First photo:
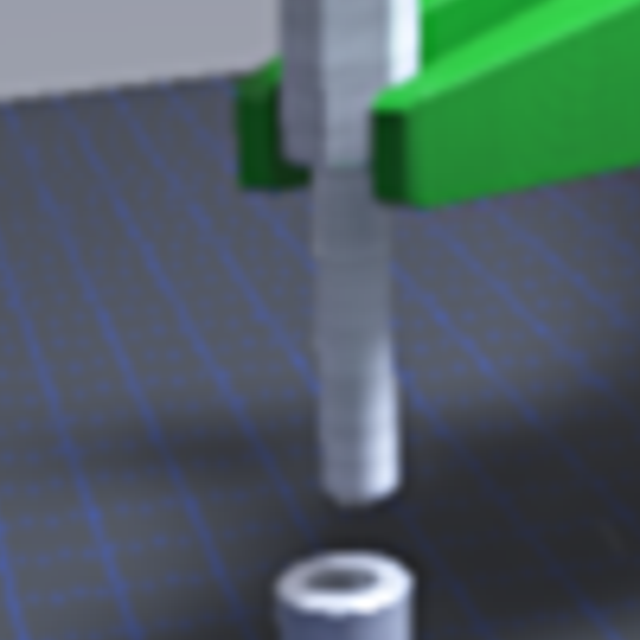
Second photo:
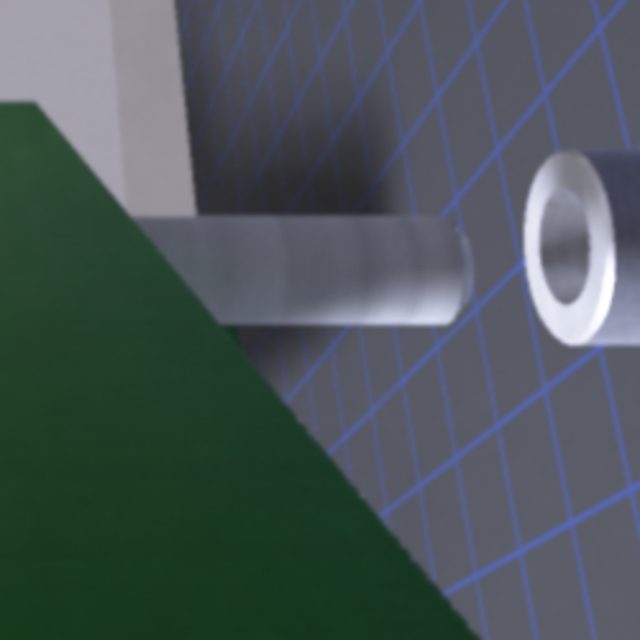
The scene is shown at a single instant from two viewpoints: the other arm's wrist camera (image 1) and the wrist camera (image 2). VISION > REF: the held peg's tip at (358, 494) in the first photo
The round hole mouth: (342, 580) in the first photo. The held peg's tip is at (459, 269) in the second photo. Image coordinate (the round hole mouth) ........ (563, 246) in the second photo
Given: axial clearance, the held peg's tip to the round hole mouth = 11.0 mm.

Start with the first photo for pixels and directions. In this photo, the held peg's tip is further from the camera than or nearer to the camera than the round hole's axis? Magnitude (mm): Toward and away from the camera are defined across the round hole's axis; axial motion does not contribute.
2.7 mm further
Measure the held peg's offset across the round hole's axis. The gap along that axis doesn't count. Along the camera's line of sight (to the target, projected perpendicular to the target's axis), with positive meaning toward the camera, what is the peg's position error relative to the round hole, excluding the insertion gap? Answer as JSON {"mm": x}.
{"mm": -2.7}
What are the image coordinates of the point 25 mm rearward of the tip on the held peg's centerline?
(353, 301)
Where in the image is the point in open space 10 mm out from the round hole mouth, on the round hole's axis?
(340, 509)
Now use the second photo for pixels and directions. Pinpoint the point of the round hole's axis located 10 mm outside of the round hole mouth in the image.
(456, 246)
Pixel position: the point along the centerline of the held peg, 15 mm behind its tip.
(294, 269)
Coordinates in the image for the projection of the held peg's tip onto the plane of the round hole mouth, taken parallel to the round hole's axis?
(579, 269)
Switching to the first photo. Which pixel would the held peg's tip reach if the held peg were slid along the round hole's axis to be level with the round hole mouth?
(360, 572)
